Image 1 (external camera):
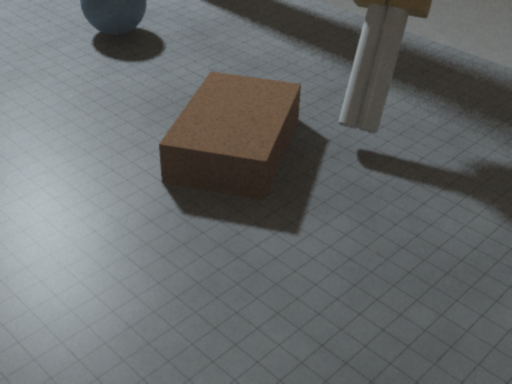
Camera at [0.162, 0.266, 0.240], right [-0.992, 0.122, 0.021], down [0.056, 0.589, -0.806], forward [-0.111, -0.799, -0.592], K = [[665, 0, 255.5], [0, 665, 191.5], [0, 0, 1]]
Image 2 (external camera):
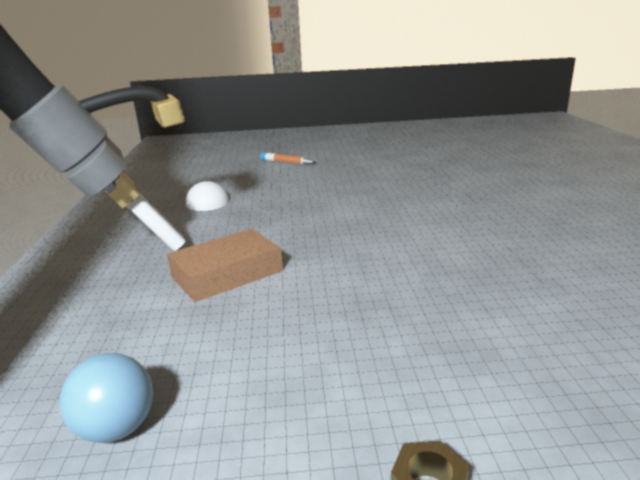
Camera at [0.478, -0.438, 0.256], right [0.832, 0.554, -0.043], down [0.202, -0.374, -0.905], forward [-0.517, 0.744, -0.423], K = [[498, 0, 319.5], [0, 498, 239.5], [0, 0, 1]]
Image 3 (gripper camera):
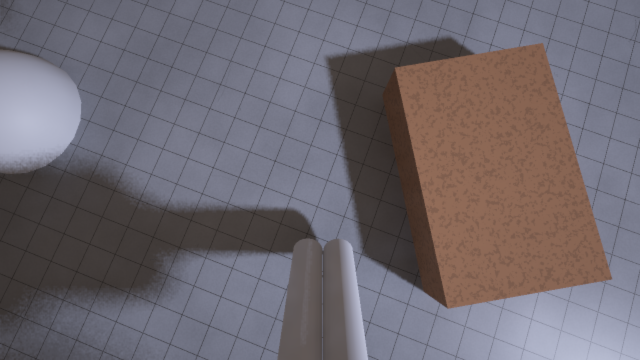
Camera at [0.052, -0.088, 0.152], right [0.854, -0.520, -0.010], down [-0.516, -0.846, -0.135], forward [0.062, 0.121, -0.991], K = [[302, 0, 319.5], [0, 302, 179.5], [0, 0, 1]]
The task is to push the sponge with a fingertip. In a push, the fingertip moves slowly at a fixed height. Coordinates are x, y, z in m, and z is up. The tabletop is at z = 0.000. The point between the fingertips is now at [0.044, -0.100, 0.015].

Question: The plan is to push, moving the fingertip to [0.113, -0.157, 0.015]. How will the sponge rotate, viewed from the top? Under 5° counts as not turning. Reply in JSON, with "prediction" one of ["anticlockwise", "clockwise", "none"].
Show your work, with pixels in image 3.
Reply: The push goes from [322, 253] to [526, 282].
In image 3, it goes mostly right.
The center of mass is at [480, 173].
The push's line passes below the center of mass.
Pushing right, below the center of mass, turns it counterclockwise.
Answer: {"prediction": "anticlockwise"}
